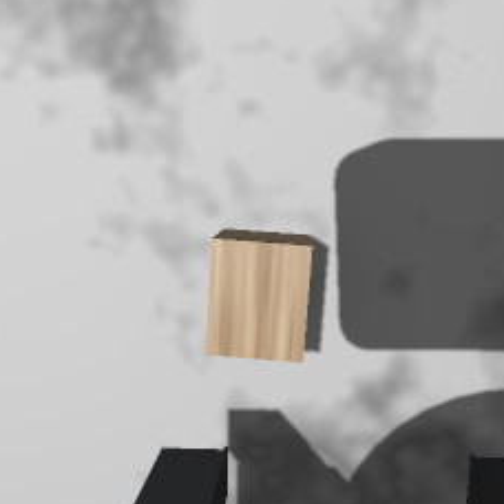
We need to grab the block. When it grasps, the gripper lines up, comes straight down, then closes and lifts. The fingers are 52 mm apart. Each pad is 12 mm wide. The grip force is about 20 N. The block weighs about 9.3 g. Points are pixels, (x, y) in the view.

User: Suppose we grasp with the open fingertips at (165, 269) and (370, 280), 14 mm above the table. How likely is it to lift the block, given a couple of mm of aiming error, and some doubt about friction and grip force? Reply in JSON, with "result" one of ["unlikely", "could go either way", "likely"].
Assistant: {"result": "likely"}
